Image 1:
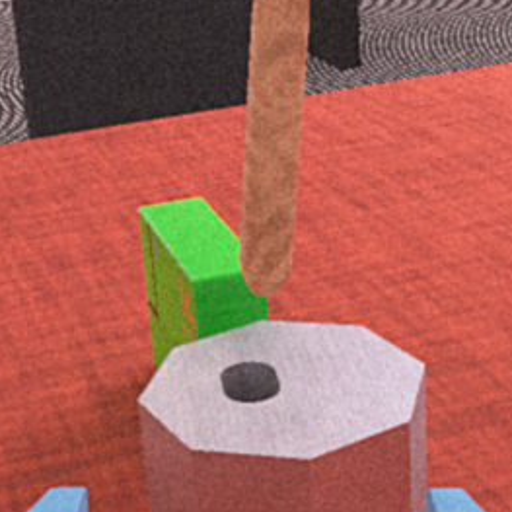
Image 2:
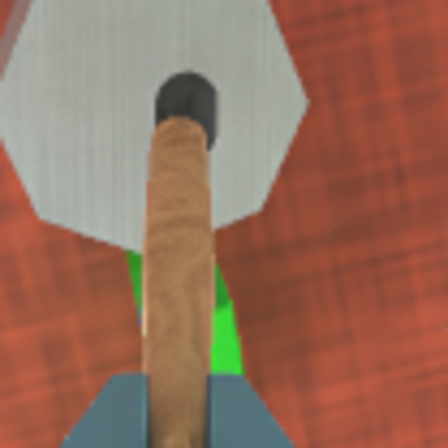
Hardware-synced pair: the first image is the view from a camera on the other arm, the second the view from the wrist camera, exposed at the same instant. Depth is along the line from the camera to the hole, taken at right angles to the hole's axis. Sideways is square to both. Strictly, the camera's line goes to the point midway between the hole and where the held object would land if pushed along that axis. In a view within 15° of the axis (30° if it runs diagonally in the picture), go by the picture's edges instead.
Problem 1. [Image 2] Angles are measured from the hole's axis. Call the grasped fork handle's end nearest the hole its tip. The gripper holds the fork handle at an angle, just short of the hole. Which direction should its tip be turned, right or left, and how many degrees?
Left, 6.7 degrees

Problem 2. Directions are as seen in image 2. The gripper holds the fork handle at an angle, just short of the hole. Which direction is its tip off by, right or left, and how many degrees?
Right, 6.7 degrees

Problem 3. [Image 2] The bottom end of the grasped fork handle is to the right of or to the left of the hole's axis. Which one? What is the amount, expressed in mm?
Left, 3.6 mm
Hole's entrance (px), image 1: (250, 381)
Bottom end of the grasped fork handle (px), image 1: (263, 286)
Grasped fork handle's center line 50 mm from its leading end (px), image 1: (279, 26)
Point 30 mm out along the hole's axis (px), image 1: (240, 240)
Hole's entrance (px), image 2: (186, 117)
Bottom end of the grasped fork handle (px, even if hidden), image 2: (178, 153)
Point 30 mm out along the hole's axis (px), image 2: (210, 171)
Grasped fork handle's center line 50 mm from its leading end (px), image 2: (178, 281)
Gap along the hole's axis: 20.0 mm
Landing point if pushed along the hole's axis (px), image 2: (165, 119)
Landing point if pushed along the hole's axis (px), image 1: (269, 378)
